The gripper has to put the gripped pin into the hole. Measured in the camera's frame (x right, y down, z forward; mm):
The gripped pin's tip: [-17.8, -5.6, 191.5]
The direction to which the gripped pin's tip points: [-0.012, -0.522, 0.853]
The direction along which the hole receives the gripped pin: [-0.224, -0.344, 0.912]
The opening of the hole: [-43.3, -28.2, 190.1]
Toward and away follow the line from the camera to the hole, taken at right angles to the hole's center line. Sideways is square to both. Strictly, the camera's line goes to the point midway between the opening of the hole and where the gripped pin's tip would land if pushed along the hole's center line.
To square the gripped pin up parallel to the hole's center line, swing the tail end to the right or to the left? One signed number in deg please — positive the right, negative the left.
14
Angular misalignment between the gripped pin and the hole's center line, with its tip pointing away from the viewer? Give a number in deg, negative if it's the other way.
-8
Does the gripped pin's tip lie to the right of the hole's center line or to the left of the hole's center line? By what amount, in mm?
Right, 18.1 mm
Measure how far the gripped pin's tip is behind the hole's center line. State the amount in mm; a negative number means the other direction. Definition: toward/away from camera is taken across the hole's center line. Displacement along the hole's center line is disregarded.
26.2
